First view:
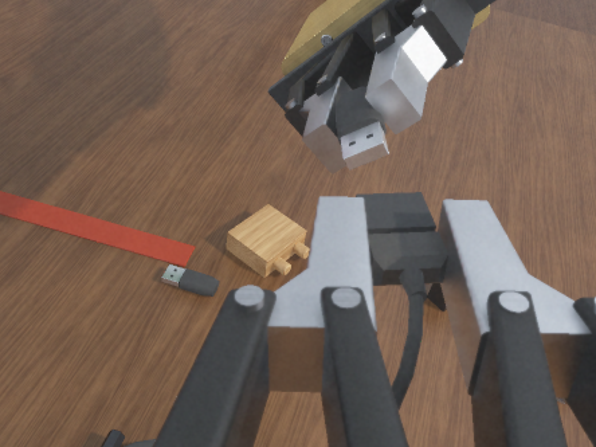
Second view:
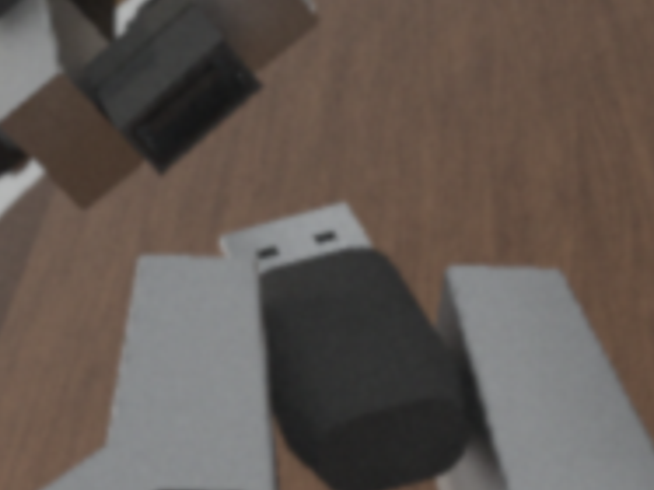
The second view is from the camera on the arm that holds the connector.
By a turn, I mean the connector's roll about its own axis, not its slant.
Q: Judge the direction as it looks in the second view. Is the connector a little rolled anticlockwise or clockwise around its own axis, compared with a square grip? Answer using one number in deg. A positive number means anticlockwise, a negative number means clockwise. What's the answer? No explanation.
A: +15
